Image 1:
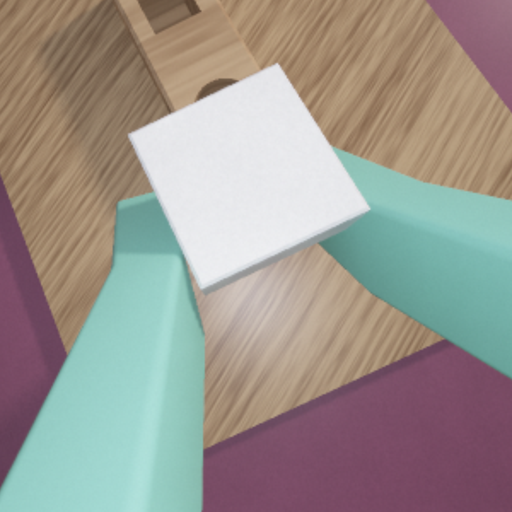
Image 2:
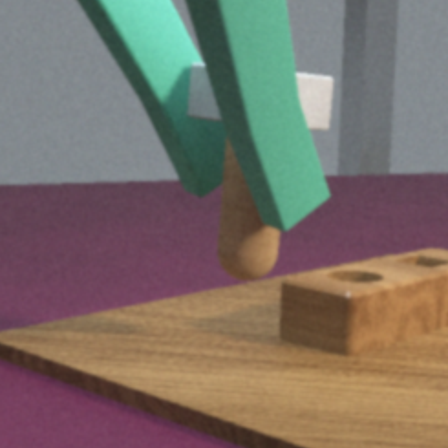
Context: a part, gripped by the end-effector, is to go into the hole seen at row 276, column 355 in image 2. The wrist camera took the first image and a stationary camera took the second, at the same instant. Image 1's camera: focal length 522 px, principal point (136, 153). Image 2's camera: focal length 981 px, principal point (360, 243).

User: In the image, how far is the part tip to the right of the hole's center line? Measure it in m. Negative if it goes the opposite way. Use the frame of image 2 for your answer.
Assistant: -0.0318

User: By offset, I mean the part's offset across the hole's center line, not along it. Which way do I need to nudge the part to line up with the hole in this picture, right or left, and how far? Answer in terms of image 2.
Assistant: Right, 31.8 mm

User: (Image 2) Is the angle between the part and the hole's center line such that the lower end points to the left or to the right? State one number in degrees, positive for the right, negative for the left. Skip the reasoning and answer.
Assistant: -3

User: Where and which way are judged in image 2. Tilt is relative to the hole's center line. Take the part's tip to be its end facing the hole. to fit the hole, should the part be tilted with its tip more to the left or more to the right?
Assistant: right

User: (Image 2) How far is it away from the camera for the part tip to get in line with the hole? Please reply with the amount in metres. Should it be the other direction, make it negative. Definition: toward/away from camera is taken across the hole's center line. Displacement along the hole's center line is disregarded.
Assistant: 0.0169

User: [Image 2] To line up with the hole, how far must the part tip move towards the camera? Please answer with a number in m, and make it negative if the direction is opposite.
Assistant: -0.0169
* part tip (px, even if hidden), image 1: (237, 235)
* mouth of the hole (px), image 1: (224, 106)
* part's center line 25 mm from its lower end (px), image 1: (238, 214)
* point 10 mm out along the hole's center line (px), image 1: (223, 93)
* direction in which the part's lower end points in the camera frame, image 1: [0.17, 0.32, 0.93]
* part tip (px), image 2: (245, 279)
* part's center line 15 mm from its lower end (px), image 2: (249, 226)
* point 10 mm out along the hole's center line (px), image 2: (356, 243)
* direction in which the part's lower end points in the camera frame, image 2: [-0.10, 0.98, 0.15]
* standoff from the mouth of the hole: 0.0014 m
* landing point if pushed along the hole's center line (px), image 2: (244, 284)
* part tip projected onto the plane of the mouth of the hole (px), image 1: (237, 236)
